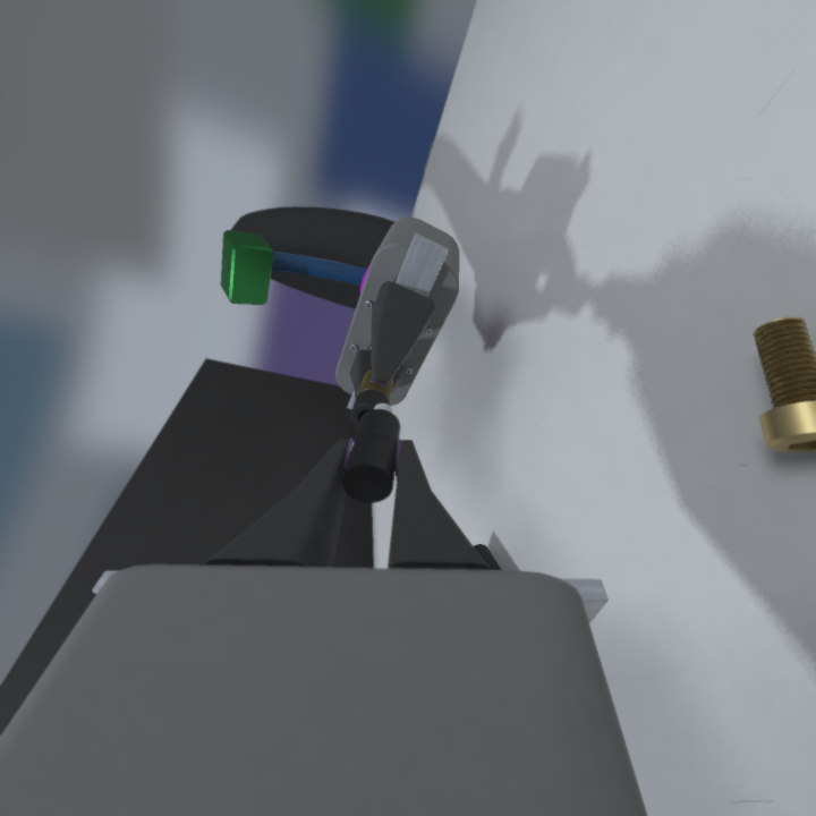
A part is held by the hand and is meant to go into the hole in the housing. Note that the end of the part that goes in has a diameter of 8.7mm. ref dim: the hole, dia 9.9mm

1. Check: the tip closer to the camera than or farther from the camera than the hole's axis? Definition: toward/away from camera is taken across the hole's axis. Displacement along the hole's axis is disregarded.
Closer

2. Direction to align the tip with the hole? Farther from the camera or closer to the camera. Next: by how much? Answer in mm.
Farther, 6.7 mm

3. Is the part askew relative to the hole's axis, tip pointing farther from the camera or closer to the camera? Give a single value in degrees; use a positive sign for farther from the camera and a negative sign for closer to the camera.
0

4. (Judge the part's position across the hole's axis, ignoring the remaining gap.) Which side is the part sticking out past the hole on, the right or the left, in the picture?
right

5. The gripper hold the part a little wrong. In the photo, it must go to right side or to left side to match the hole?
Left side
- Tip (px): (383, 410)
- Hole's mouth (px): (368, 419)
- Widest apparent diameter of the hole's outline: 21 px
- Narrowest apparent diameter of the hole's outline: 17 px
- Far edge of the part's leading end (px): (381, 418)
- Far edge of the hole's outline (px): (366, 427)
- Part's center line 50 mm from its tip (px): (367, 484)
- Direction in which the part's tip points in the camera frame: [0.02, -0.53, 0.85]
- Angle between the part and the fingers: 9 degrees

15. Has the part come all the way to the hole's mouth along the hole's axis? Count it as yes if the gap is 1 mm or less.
Yes
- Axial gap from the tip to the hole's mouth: 0.2 mm
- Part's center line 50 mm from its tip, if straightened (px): (367, 484)
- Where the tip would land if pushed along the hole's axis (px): (383, 410)
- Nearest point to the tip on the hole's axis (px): (368, 419)
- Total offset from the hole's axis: 9.0 mm
